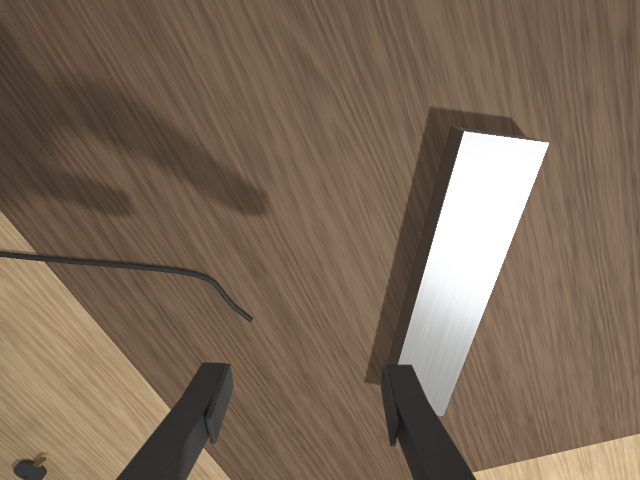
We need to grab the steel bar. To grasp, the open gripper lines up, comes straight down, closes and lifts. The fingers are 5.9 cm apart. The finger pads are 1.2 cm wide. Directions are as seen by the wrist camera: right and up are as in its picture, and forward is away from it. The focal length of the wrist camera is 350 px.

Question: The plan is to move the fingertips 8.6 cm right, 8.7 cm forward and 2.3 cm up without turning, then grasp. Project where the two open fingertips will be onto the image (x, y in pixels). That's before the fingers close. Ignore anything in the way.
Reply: (399, 287) and (491, 287)

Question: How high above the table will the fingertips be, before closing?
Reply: 0.8 cm

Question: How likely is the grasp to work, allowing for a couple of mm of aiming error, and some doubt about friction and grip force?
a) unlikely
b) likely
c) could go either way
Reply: c

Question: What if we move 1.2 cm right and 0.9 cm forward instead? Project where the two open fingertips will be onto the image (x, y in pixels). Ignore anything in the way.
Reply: (265, 366) and (405, 367)

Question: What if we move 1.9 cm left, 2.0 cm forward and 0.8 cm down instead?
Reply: (201, 374) and (331, 376)

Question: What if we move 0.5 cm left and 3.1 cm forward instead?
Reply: (237, 350) and (359, 350)

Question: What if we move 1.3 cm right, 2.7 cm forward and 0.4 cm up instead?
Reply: (273, 344) and (397, 345)
